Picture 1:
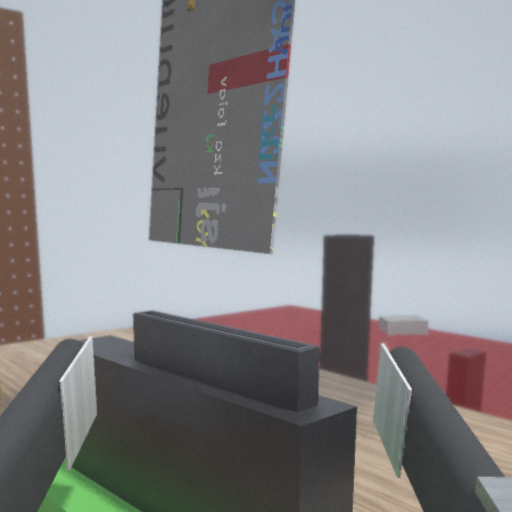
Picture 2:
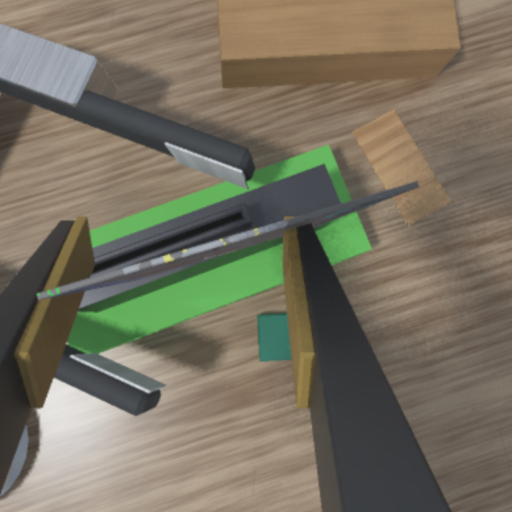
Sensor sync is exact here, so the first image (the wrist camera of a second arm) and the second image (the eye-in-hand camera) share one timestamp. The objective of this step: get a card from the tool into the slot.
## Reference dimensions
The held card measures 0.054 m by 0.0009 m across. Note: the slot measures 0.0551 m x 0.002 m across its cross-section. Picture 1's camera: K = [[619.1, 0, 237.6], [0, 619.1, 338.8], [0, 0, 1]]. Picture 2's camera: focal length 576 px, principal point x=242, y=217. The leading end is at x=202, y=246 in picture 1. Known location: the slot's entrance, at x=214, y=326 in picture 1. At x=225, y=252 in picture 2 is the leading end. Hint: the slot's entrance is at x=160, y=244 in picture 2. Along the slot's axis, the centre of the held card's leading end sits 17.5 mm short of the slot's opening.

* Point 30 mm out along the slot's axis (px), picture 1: x=213, y=197
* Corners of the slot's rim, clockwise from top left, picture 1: x=144, y=312, x=151, y=311, x=303, y=345, x=296, y=346
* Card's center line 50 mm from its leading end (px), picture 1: x=217, y=45
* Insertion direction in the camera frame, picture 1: [0.00, 0.98, 0.21]
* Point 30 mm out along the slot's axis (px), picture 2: x=147, y=229
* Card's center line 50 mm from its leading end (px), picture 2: x=228, y=246
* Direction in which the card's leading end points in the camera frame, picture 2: [-0.04, 0.08, 1.00]
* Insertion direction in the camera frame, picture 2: [-0.02, 0.17, 0.98]
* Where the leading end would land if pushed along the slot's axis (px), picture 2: x=226, y=258
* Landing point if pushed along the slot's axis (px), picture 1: x=203, y=311
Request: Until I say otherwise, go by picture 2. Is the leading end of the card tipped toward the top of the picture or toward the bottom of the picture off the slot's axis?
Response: Up
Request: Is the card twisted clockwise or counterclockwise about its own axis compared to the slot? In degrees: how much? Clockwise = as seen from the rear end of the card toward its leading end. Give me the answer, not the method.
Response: Clockwise, 4°
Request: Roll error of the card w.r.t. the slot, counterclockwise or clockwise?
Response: Clockwise
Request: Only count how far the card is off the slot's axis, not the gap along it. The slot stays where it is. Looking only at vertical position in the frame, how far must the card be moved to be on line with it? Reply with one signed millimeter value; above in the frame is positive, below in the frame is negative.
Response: +4.5 mm
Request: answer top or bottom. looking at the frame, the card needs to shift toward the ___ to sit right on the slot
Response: top
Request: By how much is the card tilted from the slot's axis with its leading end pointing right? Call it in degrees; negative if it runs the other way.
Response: -1
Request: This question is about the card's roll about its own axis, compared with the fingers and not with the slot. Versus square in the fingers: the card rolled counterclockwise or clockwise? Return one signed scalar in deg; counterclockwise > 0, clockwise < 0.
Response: 17
